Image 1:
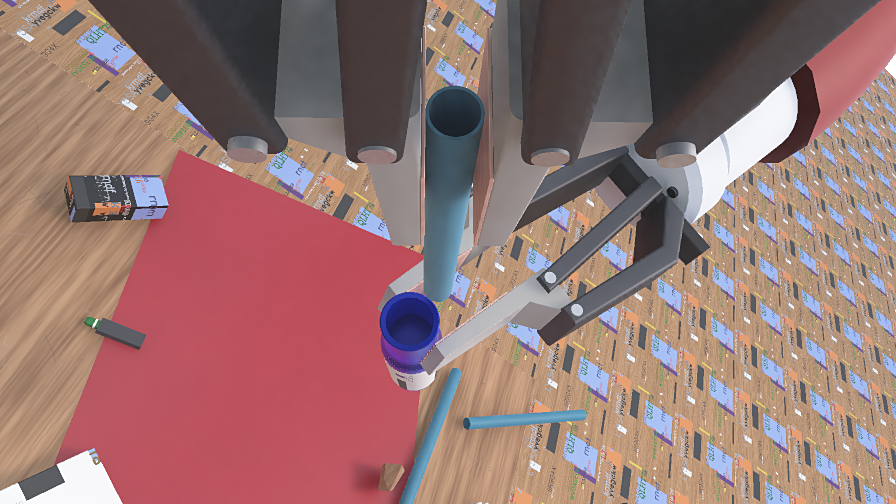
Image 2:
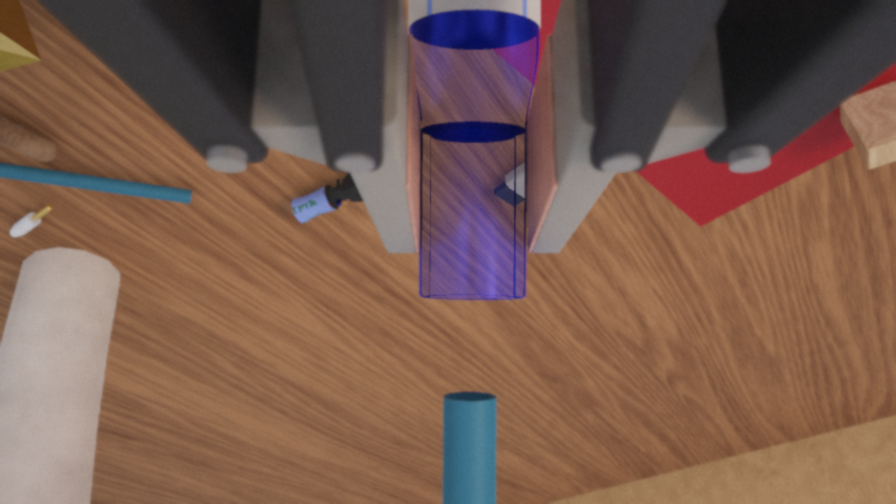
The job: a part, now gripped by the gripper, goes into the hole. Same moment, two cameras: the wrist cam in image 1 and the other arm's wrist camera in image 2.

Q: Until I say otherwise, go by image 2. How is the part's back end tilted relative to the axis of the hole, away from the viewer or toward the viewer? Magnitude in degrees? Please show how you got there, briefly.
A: Leading end at (469, 396)
10 mm back along its center line: (469, 455)
If it were straight, that would be at (469, 455)
The difference has a component of 0.0 px toward the viewer
At about 1.55 px/mm, that's 0.0 / 1.55 = 0.0 mm
Its back end leans asin(0.0 / 10) = 0° that way
Answer: 0°

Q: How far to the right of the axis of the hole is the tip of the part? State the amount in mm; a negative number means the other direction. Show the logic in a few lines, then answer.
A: Leading end at (469, 396), hole at (472, 297)
Gap along the axis ≈ 16.3 mm
Pushed straight in, it lands at (470, 300)
Its miss has a component of 1.7 px to the left
Scale that way ≈ 5.61 px/mm
Offset = 1.7 / 5.61 = 0.3 mm
Answer: -0.3

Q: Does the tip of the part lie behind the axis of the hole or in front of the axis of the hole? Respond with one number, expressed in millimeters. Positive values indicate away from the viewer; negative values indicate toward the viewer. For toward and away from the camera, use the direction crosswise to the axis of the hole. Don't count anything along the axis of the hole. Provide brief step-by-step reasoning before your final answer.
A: Leading end at (469, 396), hole at (472, 297)
Gap along the axis ≈ 16.3 mm
Pushed straight in, it lands at (470, 300)
Its miss has a component of 3.5 px toward the viewer
Scale that way ≈ 0.3 px/mm
Offset = 3.5 / 0.3 = 11.7 mm
Answer: -11.7
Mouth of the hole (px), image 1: (409, 321)
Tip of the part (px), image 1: (437, 287)
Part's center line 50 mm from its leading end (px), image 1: (442, 243)
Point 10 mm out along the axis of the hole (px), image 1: (409, 315)
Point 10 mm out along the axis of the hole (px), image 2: (471, 350)
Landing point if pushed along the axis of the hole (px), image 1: (436, 298)
